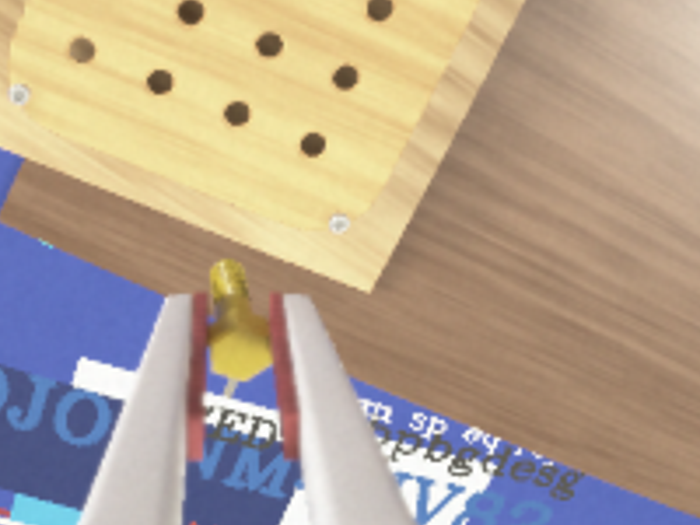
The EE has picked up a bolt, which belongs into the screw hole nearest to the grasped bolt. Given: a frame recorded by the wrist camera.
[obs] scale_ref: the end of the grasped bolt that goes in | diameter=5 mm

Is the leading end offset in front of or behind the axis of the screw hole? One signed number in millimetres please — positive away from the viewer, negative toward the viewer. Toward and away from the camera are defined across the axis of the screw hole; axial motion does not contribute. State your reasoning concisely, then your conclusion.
Leading end at (227, 274), screw hole at (237, 115)
Gap along the axis ≈ 76.4 mm
Pushed straight in, it lands at (226, 102)
Its miss has a component of 13.0 px toward the viewer
Scale that way ≈ 4.61 px/mm
Offset = 13.0 / 4.61 = 2.8 mm
Answer: -2.8

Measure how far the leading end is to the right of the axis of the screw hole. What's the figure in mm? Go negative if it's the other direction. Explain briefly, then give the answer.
Leading end at (227, 274), screw hole at (237, 115)
Gap along the axis ≈ 76.4 mm
Pushed straight in, it lands at (226, 102)
Its miss has a component of 11.3 px to the left
Scale that way ≈ 4.87 px/mm
Offset = 11.3 / 4.87 = 2.3 mm
Answer: -2.3

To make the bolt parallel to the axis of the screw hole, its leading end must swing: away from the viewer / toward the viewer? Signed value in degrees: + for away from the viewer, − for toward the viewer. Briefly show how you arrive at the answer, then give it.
If it were straight, the bolt would be seen about 27° from end-on
It's seen about 29° from end-on
Its rear end leans 29 - 27 = 2° away from the viewer, so its leading end points toward the viewer
Answer: 2

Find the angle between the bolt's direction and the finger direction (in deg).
12 degrees

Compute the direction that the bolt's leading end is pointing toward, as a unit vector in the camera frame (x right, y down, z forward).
[-0.08, -0.39, 0.92]

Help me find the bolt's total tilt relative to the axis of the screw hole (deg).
5 degrees
